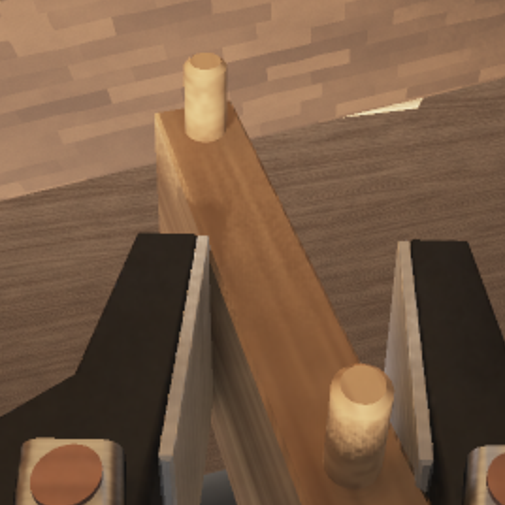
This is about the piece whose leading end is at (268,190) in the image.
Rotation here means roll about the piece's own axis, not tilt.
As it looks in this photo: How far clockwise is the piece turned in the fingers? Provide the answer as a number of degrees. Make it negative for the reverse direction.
-21
